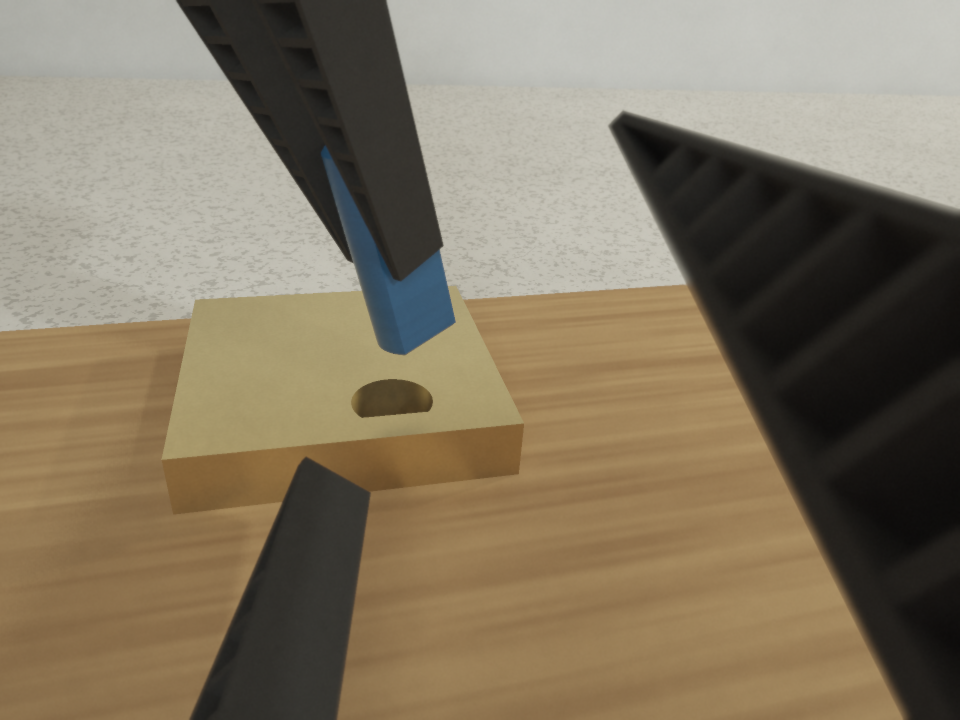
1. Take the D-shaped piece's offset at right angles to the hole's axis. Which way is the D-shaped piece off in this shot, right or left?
It's off to the right.

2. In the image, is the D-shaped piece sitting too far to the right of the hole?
Yes

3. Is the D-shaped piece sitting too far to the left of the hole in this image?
No

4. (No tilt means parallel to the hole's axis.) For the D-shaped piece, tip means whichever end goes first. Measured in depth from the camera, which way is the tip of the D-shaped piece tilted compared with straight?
Away from the camera

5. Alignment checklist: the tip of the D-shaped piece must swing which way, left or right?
left

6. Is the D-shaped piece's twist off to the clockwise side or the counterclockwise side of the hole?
counterclockwise

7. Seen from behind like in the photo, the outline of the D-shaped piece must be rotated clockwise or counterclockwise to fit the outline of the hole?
clockwise

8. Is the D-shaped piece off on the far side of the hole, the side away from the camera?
Yes

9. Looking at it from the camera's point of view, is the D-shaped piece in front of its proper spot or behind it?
behind
